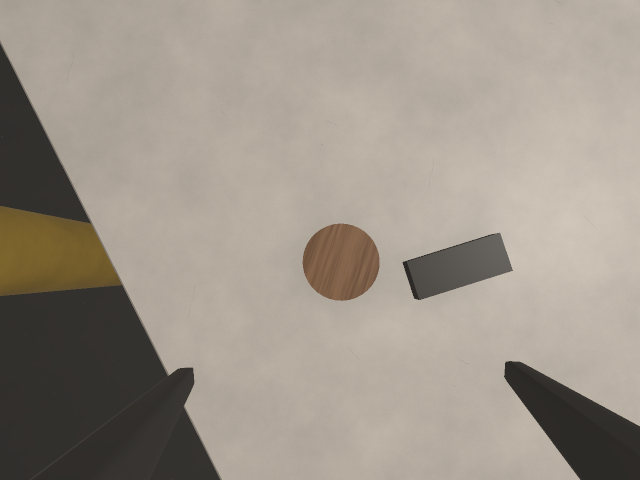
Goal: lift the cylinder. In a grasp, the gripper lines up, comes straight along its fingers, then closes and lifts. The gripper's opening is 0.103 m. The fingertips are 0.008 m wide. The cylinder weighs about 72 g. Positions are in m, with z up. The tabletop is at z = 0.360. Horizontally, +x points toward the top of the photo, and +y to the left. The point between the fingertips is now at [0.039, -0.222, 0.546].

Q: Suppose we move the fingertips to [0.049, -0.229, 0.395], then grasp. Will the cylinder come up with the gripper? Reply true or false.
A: false

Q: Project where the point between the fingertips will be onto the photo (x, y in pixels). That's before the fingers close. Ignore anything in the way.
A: [341, 301]

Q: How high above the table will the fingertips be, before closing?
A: 0.035 m

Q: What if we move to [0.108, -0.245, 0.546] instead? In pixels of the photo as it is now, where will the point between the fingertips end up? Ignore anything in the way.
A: [414, 168]

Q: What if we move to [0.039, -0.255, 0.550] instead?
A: [451, 376]

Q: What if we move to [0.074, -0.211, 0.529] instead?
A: [317, 266]

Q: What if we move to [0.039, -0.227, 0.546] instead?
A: [365, 372]
